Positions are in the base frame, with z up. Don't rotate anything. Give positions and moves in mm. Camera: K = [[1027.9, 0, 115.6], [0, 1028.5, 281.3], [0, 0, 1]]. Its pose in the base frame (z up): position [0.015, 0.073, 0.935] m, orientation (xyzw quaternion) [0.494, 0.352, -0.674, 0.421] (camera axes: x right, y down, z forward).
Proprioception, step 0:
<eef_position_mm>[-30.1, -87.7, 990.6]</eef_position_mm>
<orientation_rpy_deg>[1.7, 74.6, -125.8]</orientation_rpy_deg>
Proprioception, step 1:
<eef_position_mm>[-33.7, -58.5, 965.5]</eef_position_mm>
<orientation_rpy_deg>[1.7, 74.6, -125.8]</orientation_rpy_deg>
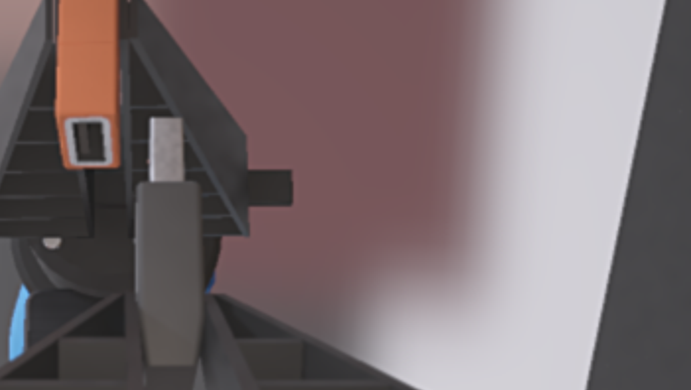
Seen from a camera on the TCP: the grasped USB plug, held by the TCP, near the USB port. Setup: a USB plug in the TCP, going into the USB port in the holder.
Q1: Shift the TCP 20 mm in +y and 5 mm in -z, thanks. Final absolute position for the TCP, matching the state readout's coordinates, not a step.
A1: [-33.7, -38.5, 960.5]
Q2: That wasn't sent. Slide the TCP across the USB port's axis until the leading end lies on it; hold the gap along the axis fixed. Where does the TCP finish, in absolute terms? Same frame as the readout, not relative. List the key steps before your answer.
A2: Now at [-33.7, -58.5, 965.5]
Move by [2.2, -8.0, 13.5]
x: -33.7 + 2.2 = -31.5
y: -58.5 - 8.0 = -66.5
z: 965.5 + 13.5 = 979.0
Answer: [-31.5, -66.5, 979.0]
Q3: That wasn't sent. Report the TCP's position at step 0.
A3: [-30.1, -87.7, 990.6]
